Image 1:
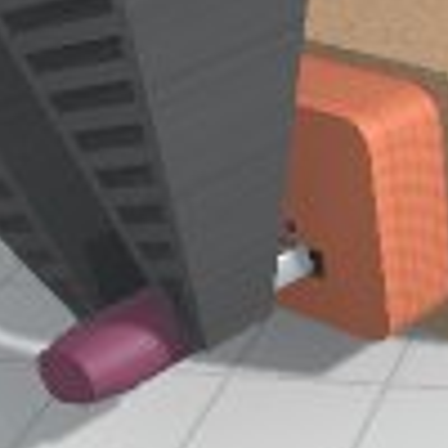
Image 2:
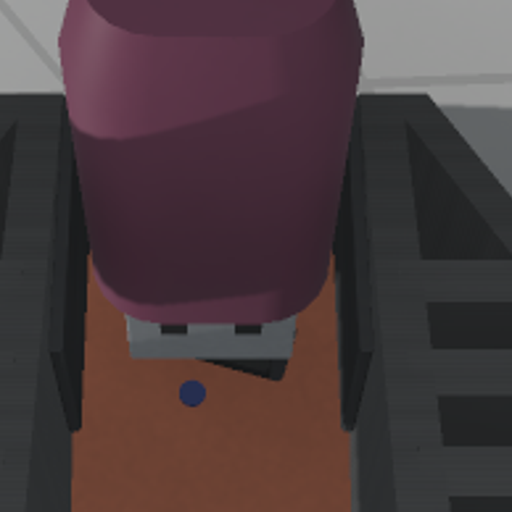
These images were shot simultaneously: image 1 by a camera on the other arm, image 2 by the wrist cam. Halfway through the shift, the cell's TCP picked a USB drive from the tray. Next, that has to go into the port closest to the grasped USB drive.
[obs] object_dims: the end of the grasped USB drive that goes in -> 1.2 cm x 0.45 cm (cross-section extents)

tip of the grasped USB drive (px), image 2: [211, 332]
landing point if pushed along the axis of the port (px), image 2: [211, 343]
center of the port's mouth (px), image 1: [295, 256]
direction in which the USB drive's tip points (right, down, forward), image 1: [0.63, -0.49, 0.60]
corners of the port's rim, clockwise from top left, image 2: [145, 285], [298, 326], [281, 383], [125, 339]
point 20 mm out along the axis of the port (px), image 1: [202, 308]
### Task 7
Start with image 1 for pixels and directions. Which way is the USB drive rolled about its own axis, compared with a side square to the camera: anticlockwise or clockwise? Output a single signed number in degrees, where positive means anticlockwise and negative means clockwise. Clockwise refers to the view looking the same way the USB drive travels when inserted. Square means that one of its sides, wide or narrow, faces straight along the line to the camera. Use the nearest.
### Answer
-16
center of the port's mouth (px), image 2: [212, 333]
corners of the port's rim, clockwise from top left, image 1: [266, 233], [322, 252], [326, 280], [270, 260]
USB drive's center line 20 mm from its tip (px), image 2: [211, 204]
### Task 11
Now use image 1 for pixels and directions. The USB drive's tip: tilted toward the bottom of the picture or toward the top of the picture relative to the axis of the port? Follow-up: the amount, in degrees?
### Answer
0°
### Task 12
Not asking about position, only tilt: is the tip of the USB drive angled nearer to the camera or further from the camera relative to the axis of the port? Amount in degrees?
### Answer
0°
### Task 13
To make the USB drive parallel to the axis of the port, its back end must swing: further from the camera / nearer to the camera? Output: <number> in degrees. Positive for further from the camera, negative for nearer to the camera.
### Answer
0
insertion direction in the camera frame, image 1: [0.63, -0.49, 0.60]
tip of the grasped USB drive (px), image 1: [285, 256]
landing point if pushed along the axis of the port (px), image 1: [294, 251]
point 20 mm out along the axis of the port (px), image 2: [212, 208]
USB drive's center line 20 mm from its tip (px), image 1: [190, 309]
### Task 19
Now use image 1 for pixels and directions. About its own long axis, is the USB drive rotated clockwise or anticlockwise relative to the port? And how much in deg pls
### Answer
anticlockwise, 17°
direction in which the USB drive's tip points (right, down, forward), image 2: [0.00, 0.49, 0.87]
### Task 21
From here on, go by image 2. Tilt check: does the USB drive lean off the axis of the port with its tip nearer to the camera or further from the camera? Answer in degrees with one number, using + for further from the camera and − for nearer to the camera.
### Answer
0
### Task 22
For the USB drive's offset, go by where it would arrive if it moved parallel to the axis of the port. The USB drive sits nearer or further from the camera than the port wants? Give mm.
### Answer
Nearer, 1 mm.
